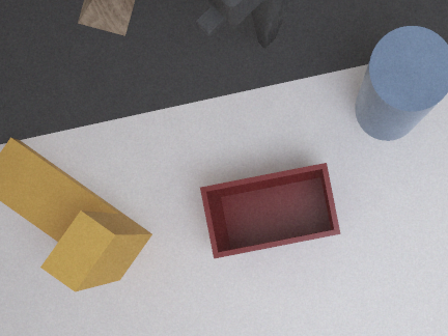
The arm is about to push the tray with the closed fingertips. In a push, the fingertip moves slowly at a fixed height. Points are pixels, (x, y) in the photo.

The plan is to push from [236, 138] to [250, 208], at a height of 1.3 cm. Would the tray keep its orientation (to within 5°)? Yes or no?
No
